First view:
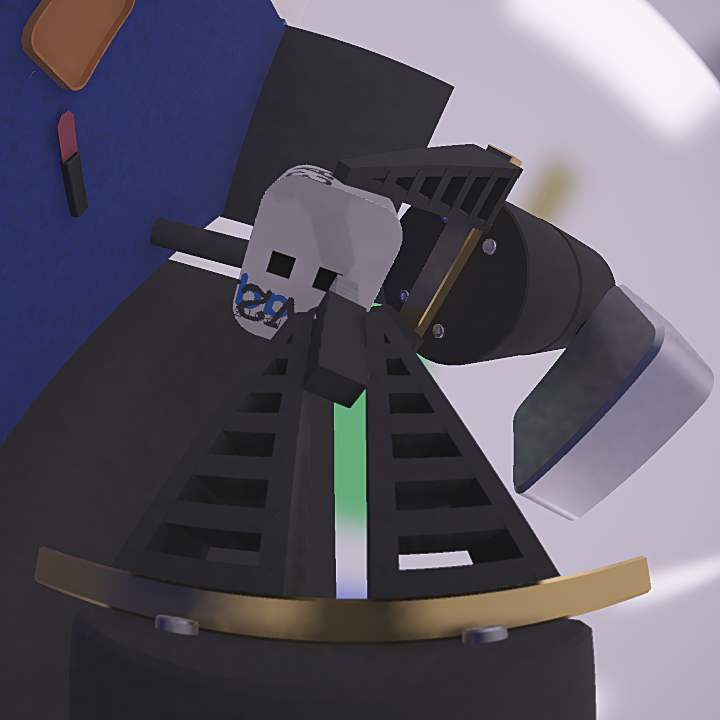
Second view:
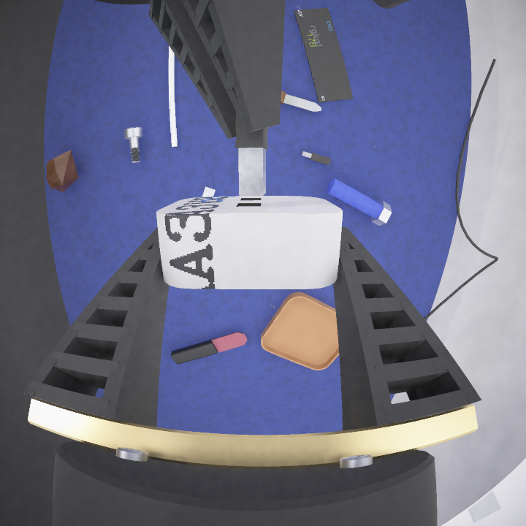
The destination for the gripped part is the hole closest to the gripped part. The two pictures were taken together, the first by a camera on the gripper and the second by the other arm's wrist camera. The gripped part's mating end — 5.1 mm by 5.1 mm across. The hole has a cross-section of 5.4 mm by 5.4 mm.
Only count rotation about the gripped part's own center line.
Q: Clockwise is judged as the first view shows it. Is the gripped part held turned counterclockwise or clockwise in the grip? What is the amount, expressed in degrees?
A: 29.5 degrees clockwise
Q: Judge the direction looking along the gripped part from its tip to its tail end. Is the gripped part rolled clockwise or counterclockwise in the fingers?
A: Counterclockwise
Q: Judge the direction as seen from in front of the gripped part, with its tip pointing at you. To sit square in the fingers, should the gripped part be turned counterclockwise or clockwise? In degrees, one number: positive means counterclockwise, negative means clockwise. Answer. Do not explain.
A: -29.5
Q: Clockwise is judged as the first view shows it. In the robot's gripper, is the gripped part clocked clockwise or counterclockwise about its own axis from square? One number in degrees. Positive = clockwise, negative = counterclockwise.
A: 29.5
